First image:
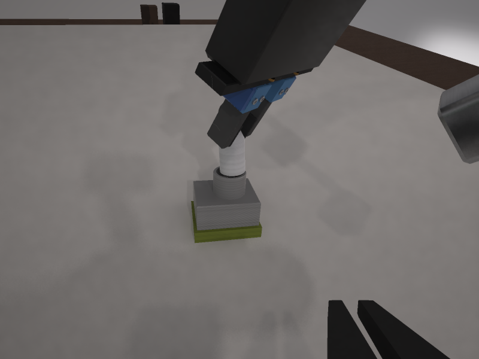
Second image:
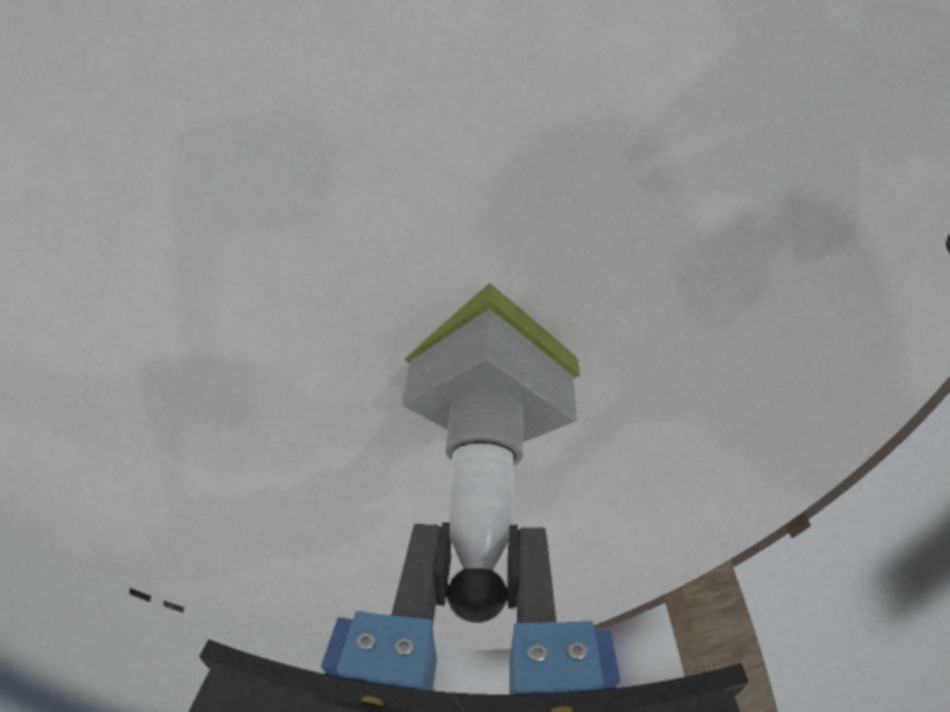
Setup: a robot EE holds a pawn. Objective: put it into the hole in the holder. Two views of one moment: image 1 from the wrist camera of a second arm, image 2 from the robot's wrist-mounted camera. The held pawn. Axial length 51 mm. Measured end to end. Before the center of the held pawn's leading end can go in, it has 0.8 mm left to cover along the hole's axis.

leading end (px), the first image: (232, 171)
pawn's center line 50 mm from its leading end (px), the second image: (475, 620)
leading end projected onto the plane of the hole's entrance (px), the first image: (232, 172)
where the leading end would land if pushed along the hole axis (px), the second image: (483, 452)
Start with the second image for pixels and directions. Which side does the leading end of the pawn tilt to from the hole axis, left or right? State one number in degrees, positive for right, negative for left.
-1
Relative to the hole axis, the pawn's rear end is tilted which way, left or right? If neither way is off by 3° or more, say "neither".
neither
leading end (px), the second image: (482, 455)
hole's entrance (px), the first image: (229, 171)
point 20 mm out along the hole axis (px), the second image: (480, 516)
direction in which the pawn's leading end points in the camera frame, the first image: [0.02, 0.90, 0.43]
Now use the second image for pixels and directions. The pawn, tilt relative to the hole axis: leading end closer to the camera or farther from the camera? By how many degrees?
closer, 4°
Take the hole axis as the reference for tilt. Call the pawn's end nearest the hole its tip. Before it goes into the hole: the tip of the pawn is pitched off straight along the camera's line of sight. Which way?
Toward the lens
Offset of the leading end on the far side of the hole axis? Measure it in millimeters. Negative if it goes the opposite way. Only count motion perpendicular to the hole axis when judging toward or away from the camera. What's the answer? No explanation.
-2.1
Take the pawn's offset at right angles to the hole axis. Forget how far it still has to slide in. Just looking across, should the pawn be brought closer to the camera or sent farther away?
farther away
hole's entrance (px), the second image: (484, 455)
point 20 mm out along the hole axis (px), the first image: (230, 146)
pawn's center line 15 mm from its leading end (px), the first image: (231, 151)
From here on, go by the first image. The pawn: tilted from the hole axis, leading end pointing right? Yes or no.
yes
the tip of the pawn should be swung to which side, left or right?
left
